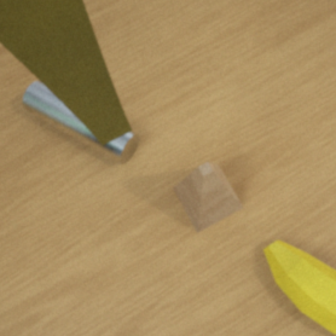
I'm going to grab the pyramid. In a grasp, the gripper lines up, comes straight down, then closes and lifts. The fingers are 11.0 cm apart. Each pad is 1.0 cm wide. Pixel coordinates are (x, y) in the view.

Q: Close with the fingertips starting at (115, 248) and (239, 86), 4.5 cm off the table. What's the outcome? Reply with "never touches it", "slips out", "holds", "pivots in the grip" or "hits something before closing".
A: never touches it
